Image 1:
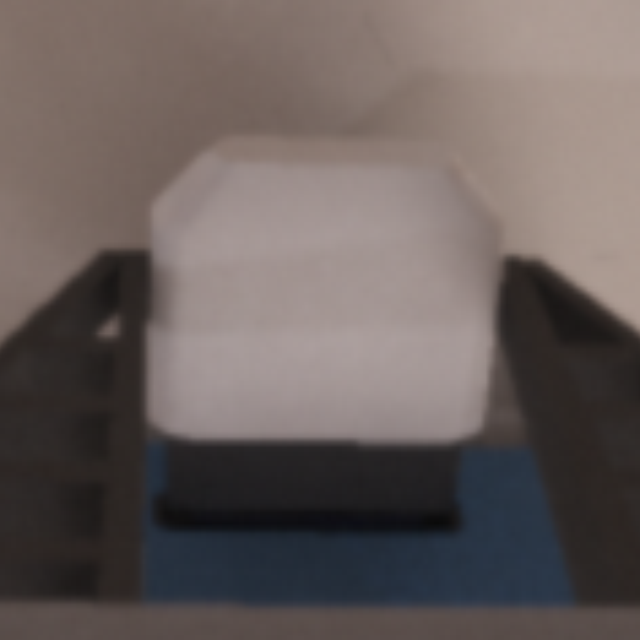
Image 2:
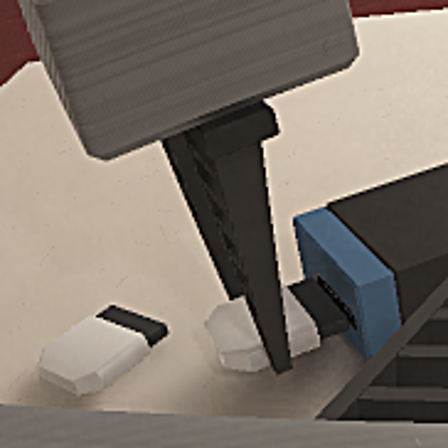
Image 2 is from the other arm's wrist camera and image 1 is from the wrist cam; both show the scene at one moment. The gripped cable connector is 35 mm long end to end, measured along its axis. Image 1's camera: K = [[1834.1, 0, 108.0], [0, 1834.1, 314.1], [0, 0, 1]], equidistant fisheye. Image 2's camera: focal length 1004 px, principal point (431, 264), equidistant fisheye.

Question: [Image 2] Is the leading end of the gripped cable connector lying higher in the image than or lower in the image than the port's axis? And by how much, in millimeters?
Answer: 0.0 mm
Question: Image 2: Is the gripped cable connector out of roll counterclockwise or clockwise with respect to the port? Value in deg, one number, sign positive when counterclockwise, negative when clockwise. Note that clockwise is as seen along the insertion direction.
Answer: 0.0
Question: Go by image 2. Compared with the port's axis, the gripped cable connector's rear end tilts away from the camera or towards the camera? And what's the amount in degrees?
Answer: 0.0°
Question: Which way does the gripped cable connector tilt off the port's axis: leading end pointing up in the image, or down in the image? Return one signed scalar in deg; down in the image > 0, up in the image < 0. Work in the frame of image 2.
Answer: 0.0
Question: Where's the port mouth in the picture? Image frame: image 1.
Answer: (308, 512)
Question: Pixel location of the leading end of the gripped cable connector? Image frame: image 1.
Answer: (309, 498)
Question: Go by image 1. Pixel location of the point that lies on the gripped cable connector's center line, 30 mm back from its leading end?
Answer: (330, 208)
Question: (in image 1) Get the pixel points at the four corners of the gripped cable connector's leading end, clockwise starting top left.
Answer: (164, 483), (450, 487), (455, 513), (164, 510)
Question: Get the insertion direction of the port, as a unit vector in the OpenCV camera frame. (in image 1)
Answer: [0.00, 0.86, 0.52]
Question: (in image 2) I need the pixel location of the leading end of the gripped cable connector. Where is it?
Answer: (330, 302)
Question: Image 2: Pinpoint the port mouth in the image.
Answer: (335, 300)
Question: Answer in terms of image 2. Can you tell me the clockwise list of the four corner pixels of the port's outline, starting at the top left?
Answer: (316, 273), (353, 315), (355, 328), (319, 286)
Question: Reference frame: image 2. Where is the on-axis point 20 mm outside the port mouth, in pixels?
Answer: (270, 324)
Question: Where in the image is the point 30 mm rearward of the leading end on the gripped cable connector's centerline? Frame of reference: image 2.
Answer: (231, 338)
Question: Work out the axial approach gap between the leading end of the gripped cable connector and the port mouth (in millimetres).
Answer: 1.5 mm
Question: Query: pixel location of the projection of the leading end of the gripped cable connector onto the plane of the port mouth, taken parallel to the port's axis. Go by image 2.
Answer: (335, 300)
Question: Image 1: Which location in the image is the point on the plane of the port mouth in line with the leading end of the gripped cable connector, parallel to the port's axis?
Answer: (308, 511)
